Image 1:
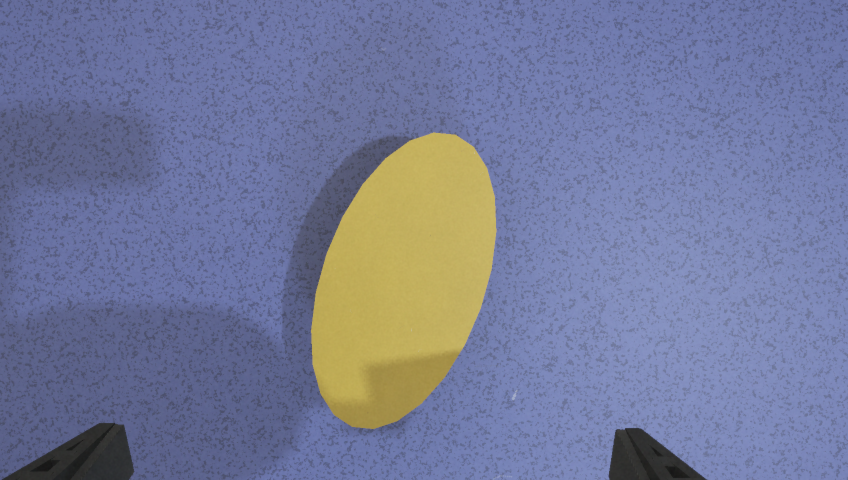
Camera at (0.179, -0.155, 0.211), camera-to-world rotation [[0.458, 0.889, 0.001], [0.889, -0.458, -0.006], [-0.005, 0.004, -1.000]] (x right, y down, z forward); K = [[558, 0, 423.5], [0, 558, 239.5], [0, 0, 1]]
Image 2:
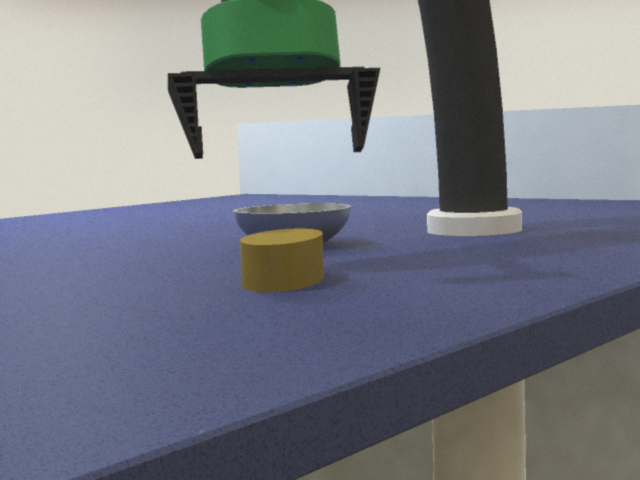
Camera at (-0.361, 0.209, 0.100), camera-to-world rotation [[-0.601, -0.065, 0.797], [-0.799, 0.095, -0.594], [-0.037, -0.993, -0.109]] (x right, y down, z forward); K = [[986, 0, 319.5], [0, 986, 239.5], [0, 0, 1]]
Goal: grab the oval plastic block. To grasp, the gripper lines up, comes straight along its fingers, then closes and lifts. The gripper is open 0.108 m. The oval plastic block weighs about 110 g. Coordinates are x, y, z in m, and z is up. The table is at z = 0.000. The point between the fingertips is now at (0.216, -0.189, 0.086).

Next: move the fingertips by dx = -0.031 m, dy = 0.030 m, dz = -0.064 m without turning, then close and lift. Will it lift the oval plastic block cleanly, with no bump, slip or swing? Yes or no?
Yes
